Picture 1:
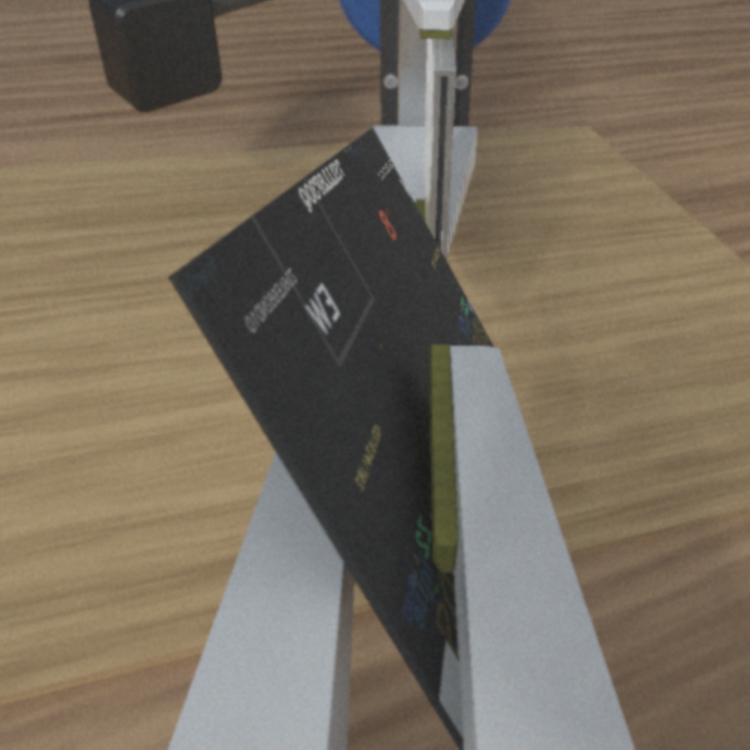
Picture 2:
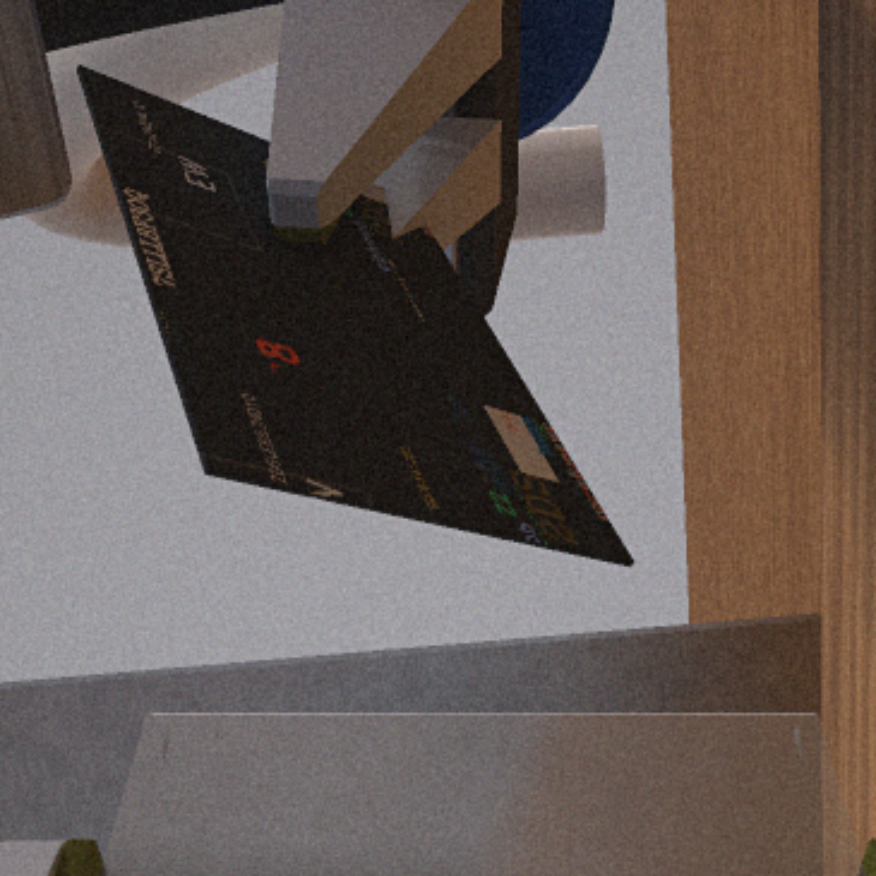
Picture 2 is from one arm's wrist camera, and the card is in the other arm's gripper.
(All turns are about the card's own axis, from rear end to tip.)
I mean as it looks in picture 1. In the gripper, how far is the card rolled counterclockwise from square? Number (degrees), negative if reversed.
30
